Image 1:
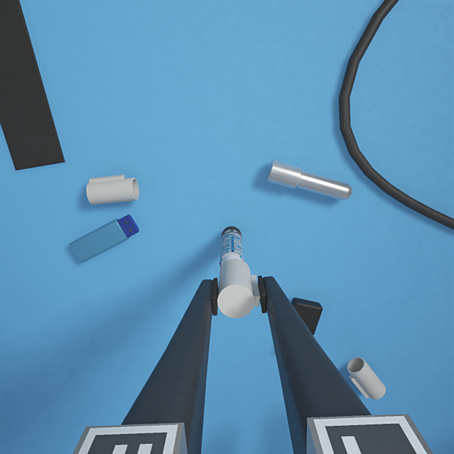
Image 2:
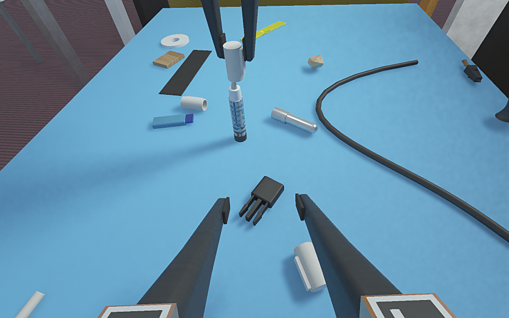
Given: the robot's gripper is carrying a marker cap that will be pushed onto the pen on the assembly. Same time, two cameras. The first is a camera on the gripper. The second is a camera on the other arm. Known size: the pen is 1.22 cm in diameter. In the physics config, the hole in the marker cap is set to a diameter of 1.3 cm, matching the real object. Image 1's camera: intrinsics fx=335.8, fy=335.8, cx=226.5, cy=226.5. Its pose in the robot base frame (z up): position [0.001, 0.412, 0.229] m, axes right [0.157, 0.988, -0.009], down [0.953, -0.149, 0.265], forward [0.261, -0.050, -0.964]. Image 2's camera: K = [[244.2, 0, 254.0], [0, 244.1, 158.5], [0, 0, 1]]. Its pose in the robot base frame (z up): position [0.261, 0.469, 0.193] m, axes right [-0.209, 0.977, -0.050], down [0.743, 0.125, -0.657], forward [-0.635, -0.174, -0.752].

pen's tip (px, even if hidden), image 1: (232, 277)
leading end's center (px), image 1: (234, 272)
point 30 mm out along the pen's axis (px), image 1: (232, 306)
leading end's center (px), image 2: (236, 77)
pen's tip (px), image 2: (233, 81)
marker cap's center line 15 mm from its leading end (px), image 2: (234, 62)
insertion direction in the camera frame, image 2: [0.05, 0.66, 0.75]
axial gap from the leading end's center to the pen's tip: 2 mm
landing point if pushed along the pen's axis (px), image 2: (236, 79)
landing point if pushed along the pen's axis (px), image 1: (234, 271)

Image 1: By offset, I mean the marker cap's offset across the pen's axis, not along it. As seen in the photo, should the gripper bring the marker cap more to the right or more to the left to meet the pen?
It should bring it more to the left.

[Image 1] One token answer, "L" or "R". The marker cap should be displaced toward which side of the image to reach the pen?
L

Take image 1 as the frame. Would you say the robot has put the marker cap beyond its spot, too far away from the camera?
No

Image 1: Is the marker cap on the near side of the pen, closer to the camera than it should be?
Yes
